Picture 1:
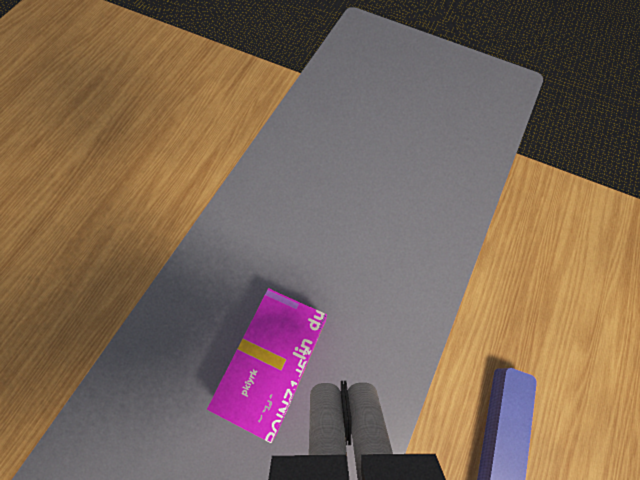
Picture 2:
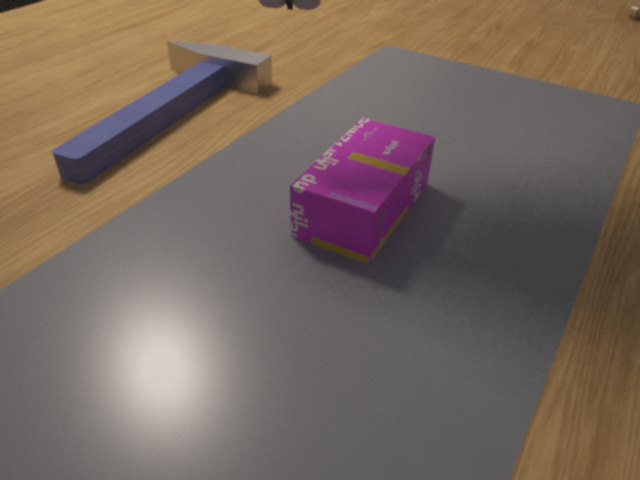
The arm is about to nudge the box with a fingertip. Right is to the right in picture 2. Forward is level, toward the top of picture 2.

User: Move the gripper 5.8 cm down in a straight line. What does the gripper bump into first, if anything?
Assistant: Nothing
